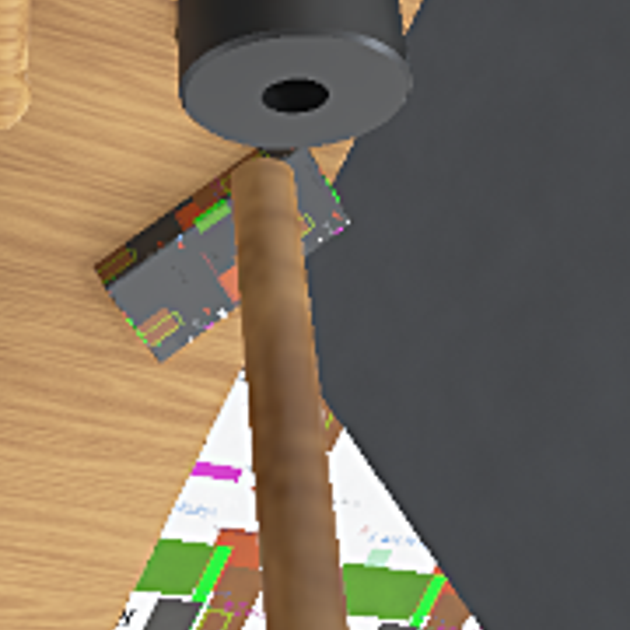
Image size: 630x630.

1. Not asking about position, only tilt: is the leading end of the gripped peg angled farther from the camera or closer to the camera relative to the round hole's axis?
Farther
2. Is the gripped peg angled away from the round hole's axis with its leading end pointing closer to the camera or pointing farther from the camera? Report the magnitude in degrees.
8 deg farther
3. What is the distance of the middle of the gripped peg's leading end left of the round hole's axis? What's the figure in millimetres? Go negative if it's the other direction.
2.7
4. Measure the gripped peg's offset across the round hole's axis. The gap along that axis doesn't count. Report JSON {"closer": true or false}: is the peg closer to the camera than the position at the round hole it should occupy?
{"closer": true}
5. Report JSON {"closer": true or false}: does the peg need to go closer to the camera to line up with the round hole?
{"closer": false}
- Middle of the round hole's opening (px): (295, 96)
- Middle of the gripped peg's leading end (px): (261, 176)
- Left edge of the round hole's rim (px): (261, 98)
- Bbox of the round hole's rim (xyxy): [261, 78, 329, 113]
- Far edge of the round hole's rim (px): (296, 113)
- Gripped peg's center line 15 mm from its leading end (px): (284, 407)
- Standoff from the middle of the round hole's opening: 7.0 mm
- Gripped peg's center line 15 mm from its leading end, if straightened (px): (279, 421)
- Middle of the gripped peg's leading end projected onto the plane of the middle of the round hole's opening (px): (255, 82)
